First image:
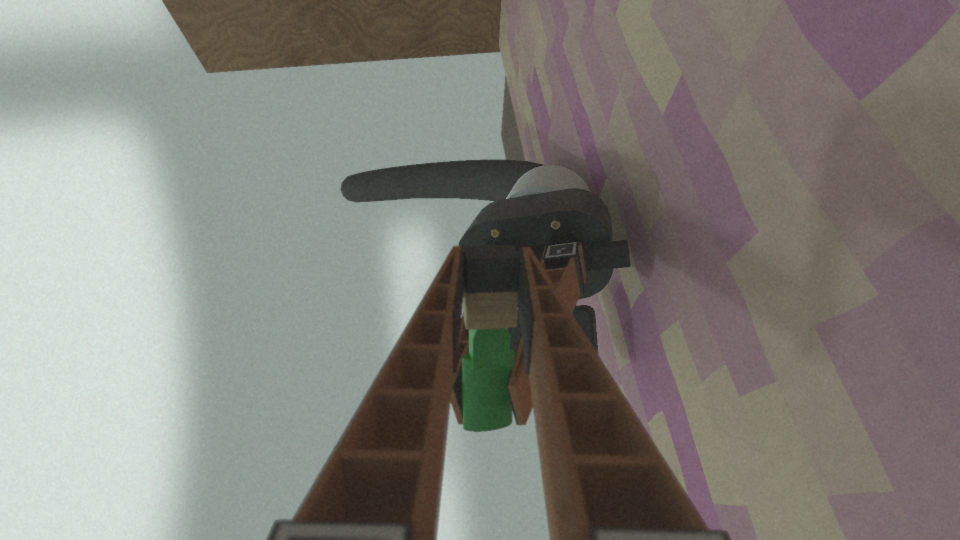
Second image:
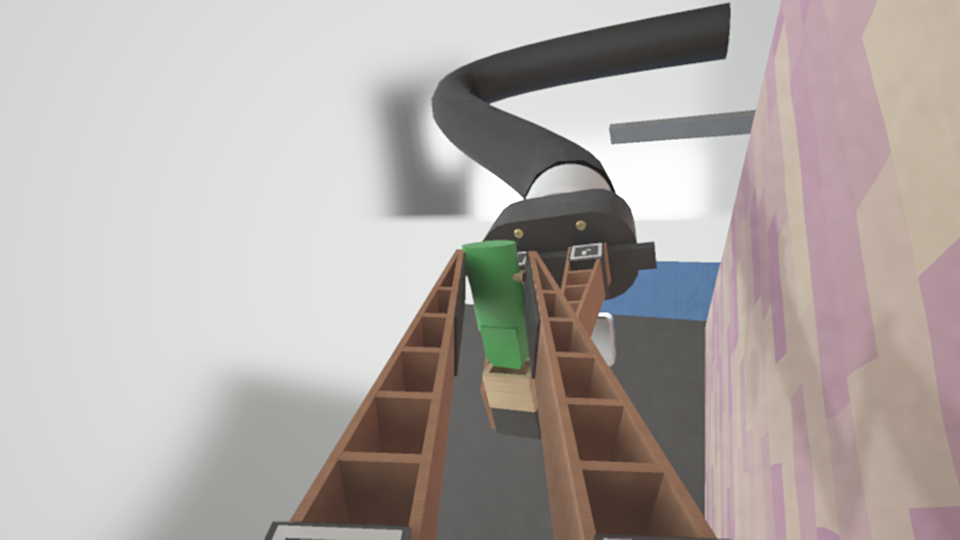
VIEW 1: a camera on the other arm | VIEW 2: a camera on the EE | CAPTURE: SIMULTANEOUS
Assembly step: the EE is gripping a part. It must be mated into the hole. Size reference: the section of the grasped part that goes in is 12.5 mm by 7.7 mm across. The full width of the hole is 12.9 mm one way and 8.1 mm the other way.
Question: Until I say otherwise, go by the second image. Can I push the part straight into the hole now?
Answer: Not yet. Swing the part's back end 2° closer to the camera, pivoting on its tip. Twist it 5° counterclockwise, as seen from its back end. Then guide it straight in.
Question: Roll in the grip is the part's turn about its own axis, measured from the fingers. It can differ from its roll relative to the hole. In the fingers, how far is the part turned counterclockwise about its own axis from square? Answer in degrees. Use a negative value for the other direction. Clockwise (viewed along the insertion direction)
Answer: -28
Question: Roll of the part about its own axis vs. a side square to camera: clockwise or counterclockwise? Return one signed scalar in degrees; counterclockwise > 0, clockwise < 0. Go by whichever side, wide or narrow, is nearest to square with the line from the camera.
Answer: -31
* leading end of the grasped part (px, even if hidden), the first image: (489, 324)
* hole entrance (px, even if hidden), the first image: (489, 319)
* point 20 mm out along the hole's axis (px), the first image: (488, 370)
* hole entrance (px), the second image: (510, 366)
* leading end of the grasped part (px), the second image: (510, 362)
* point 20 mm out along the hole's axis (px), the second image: (499, 313)
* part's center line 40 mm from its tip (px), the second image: (487, 247)
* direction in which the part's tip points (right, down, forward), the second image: [0.19, 0.93, 0.30]
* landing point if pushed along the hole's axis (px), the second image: (511, 366)
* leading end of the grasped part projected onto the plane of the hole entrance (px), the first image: (489, 319)
